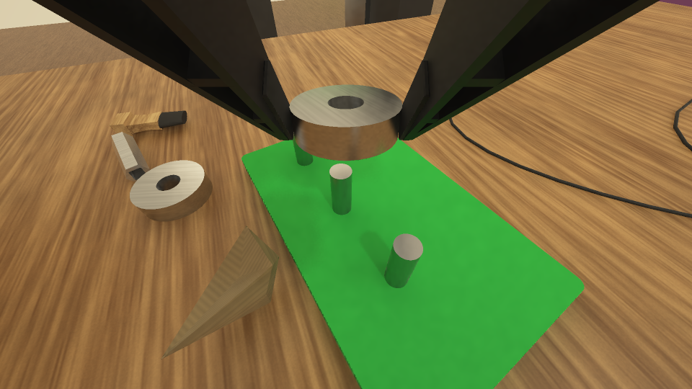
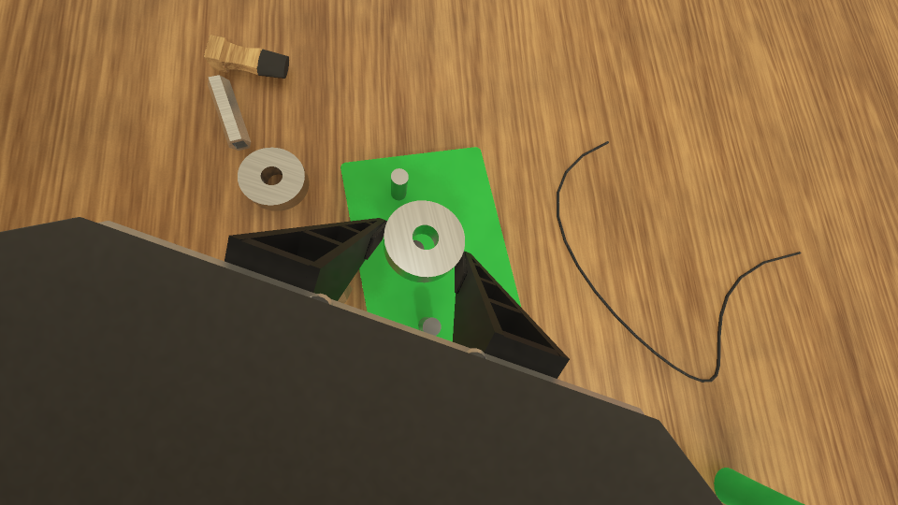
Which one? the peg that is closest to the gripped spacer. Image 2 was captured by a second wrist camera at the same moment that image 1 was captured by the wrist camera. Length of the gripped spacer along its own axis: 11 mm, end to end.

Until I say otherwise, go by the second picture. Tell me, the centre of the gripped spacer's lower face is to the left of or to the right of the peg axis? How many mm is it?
right, 1.8 mm
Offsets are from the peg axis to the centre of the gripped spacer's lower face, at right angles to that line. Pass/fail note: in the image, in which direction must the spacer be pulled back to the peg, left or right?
Left
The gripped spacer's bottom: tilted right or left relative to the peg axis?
left
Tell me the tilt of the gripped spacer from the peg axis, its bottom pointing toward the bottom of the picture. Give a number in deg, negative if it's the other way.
7.7
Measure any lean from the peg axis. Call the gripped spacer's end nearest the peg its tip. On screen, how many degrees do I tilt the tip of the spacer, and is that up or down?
7.7°, up
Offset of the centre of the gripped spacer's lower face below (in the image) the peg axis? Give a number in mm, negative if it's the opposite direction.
2.4
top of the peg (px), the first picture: [340, 171]
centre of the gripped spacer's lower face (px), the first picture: [346, 133]
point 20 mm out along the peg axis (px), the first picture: [339, 132]
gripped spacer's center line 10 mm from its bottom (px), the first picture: [345, 106]
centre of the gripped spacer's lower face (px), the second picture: [422, 245]
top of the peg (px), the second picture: [415, 249]
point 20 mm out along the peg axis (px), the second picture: [418, 241]
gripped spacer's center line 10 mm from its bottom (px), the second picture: [425, 238]
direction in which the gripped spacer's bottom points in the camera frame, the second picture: [-0.22, 0.32, 0.92]
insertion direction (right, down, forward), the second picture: [-0.19, 0.19, 0.96]
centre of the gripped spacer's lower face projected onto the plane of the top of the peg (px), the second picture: [418, 253]
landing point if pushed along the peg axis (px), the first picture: [346, 173]
